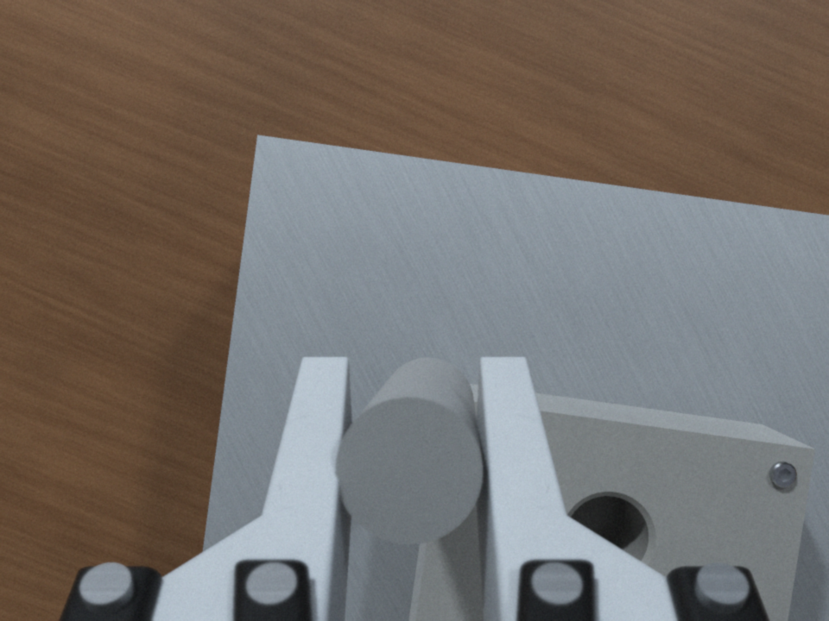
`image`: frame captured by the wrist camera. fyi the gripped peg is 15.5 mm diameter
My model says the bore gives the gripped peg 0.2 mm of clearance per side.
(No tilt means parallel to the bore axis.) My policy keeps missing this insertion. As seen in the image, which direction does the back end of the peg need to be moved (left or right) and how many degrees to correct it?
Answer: Right, 3 degrees

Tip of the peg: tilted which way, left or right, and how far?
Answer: 3° to the right

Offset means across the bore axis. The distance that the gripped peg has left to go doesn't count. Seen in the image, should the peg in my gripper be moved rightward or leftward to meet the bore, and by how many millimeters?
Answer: Rightward, 34 mm

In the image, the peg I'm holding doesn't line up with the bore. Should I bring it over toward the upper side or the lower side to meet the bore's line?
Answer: lower

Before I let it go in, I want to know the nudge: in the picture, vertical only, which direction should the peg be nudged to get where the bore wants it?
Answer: Down

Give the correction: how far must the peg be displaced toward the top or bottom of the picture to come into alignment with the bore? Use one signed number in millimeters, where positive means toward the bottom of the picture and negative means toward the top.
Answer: +28 mm

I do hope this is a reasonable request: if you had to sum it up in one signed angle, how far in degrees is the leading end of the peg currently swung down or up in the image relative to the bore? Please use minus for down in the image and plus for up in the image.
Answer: -2°

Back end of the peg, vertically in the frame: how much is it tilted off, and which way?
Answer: 2°, up
